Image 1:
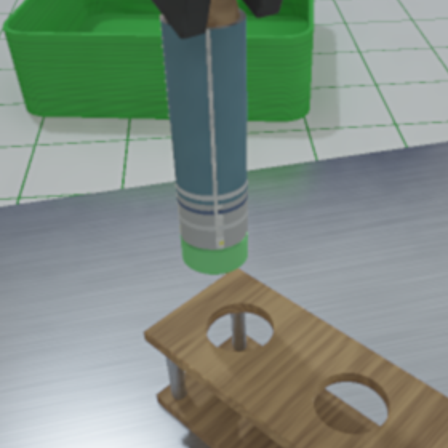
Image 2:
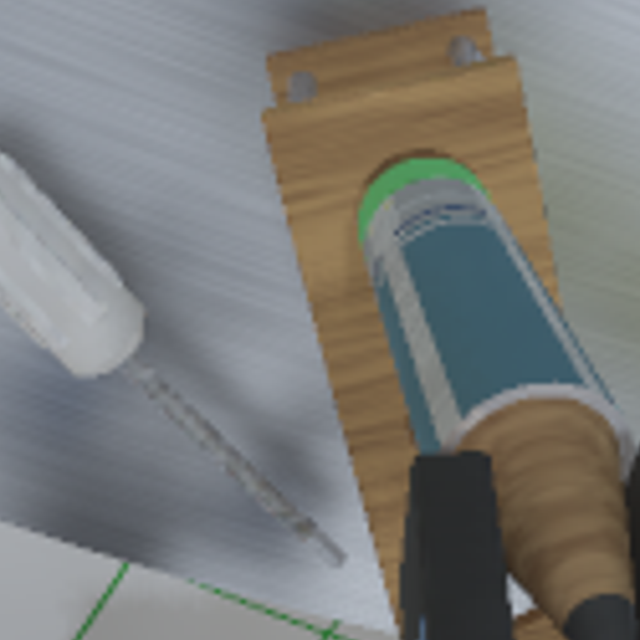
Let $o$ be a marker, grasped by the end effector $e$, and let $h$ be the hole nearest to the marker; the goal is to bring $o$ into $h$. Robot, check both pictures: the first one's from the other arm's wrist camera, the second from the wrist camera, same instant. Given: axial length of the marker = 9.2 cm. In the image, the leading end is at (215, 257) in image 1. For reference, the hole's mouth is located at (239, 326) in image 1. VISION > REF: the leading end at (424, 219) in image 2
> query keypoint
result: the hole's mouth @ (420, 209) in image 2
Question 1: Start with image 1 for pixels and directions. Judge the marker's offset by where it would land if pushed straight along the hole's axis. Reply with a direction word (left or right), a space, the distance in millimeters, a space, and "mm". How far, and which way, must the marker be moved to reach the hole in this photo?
right 6 mm

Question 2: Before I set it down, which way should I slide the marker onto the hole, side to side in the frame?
Right

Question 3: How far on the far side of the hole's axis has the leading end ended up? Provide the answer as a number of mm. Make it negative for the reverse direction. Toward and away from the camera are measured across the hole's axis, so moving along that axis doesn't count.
6

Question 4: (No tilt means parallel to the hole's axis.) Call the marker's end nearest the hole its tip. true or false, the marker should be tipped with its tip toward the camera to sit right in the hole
false

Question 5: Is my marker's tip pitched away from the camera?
No.
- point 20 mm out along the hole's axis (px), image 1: (237, 276)
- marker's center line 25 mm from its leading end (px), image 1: (211, 176)
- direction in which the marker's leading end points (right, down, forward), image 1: [0.00, 0.76, 0.65]
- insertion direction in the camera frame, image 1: [0.01, 0.72, 0.70]
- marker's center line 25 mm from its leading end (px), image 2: (457, 295)
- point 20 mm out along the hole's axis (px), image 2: (434, 265)
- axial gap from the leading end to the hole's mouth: 22 mm
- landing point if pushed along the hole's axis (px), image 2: (409, 160)
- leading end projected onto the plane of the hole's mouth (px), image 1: (219, 313)

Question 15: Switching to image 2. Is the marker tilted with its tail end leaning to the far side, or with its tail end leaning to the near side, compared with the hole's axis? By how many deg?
2° to the near side

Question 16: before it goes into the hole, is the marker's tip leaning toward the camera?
no

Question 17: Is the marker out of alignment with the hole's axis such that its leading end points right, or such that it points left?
left

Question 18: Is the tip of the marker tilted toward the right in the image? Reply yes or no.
no
